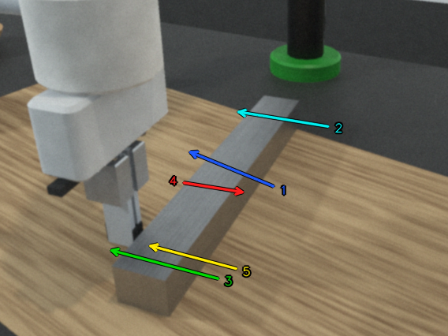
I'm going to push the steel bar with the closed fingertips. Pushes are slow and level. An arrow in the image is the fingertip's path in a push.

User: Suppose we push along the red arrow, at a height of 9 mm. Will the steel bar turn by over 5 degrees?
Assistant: Yes.
